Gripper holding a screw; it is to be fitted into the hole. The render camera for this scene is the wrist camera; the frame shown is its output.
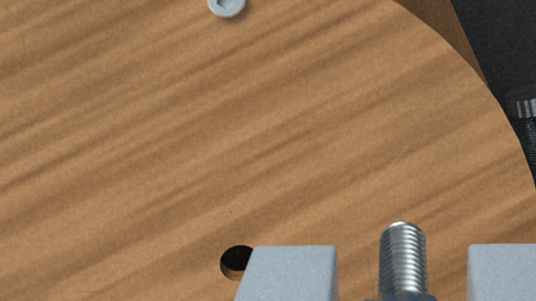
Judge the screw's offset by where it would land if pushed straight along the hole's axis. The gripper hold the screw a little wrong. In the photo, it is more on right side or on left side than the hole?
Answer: Right side
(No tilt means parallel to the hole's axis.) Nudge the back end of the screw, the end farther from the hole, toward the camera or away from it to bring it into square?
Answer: Toward the camera
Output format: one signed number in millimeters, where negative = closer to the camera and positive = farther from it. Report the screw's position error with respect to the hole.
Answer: -14.8
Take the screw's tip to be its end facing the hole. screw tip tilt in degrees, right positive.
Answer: 12
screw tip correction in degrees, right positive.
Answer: -12
